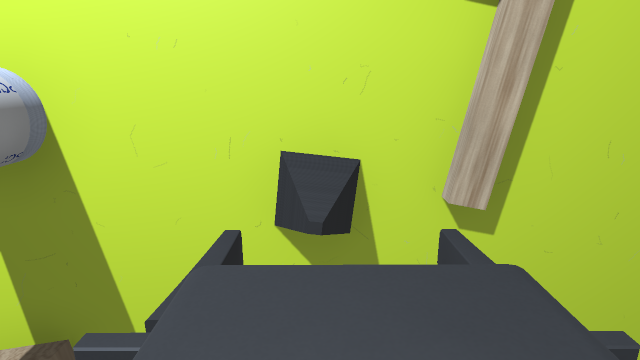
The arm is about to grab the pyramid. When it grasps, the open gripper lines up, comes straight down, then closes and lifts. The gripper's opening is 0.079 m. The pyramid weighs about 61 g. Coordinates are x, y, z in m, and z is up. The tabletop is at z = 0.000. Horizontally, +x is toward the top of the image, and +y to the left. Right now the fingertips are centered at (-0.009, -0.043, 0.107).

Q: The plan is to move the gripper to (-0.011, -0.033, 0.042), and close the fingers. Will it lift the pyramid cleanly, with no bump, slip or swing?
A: Yes.
